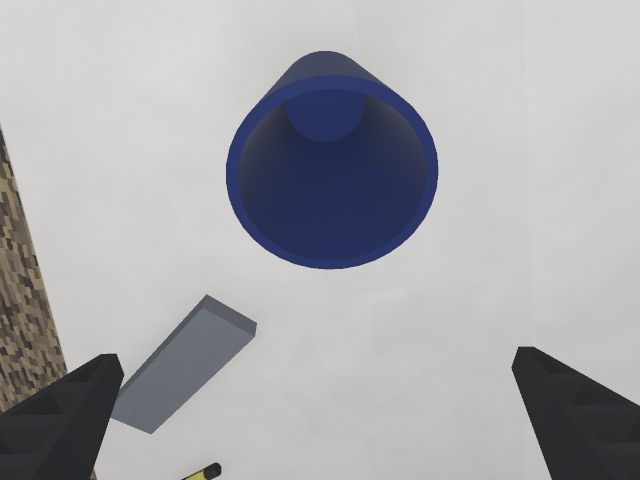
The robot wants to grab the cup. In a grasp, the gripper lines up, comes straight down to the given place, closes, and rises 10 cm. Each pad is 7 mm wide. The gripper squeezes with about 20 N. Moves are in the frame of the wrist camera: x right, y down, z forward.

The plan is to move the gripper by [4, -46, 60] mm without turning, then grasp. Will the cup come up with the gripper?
Yes
